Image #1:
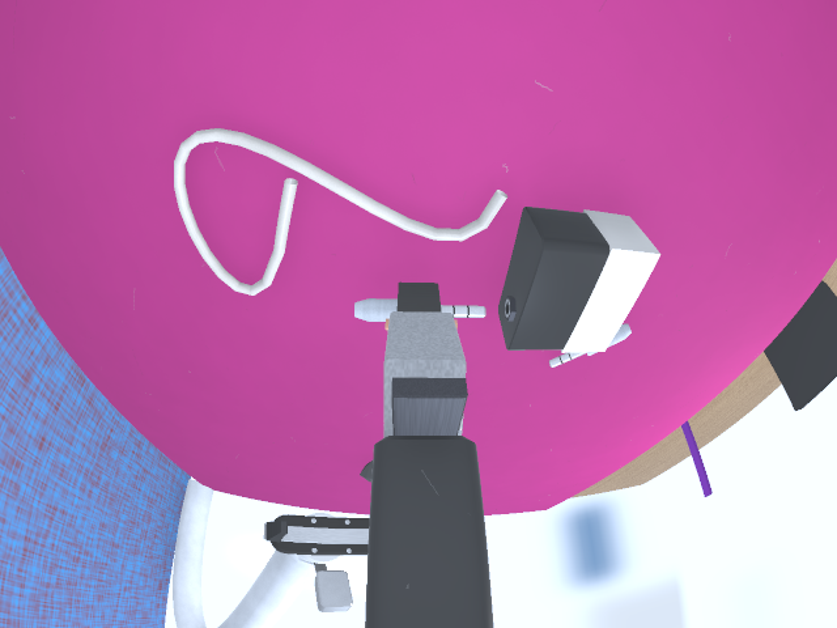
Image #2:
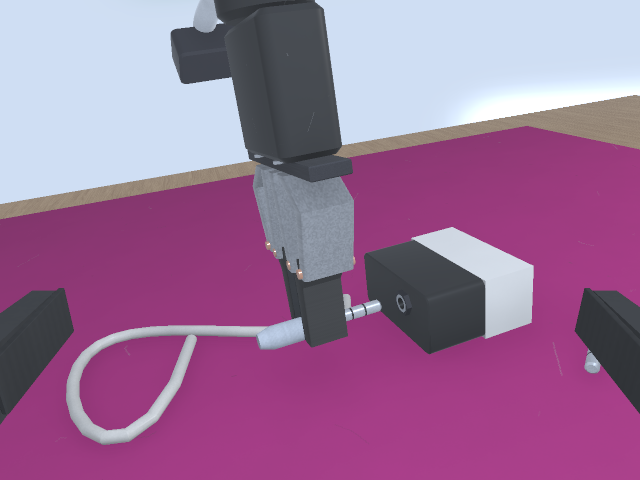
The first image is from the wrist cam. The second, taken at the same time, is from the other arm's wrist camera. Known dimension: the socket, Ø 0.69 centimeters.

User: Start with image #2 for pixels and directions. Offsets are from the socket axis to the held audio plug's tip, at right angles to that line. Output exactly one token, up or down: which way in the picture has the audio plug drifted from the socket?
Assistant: up
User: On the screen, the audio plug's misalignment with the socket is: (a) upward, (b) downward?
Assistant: (a) upward
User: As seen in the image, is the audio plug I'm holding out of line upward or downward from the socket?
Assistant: upward
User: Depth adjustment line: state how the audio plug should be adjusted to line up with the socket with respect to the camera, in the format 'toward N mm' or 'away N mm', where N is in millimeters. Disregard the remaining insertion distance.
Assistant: away 1.7 mm
